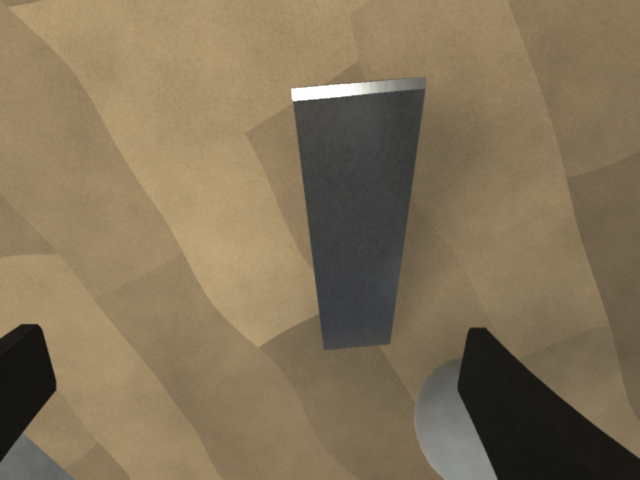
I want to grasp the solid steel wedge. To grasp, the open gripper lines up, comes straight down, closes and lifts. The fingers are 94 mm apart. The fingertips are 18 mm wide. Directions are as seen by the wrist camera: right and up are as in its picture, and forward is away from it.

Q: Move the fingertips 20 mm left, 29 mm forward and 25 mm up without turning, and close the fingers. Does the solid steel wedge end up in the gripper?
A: No

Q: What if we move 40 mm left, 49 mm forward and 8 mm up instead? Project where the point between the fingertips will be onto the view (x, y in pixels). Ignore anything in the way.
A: [168, 292]

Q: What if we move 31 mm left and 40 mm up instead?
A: [123, 180]
